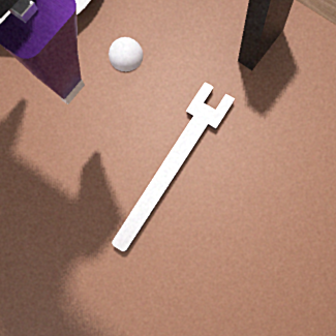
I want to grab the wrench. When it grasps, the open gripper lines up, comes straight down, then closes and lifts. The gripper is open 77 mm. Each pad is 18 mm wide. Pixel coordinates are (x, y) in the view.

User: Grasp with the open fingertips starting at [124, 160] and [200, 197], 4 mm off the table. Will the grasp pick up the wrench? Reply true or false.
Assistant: true
